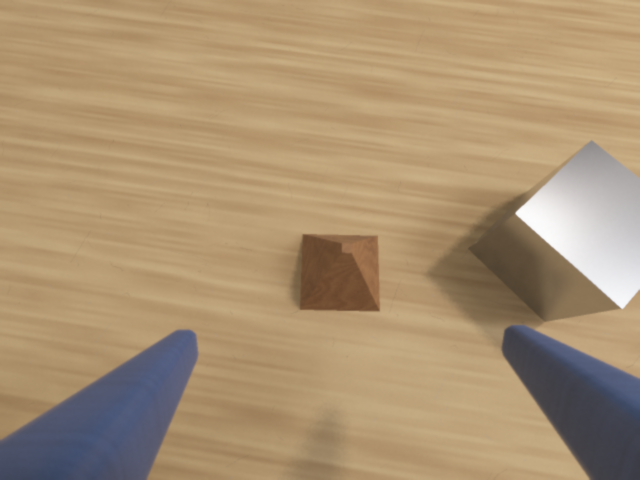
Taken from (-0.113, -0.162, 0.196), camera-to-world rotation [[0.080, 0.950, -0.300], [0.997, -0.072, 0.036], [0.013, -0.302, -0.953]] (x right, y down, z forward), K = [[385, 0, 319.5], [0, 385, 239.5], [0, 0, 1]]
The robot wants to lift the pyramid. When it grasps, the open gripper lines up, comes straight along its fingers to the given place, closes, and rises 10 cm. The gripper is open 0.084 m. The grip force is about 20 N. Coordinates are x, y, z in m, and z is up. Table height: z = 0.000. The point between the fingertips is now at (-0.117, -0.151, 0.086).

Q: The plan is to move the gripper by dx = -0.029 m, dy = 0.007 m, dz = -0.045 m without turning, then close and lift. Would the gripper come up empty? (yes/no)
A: yes
